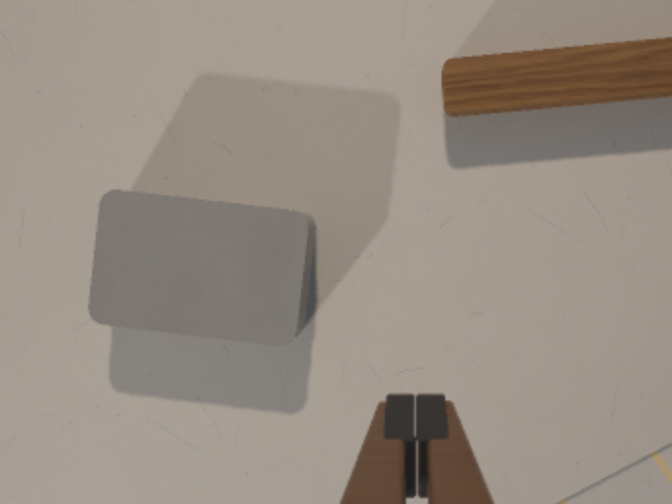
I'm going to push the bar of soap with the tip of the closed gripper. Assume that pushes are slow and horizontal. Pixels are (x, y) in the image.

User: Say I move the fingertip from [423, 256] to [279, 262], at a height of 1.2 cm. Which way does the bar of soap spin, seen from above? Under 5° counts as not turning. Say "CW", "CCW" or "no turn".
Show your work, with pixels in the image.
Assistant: In the image, it goes mostly left.
The center of mass is at [206, 266].
The push's line passes through the center of mass.
Pushing left, through the center of mass, slides it with almost no turn.
Answer: no turn
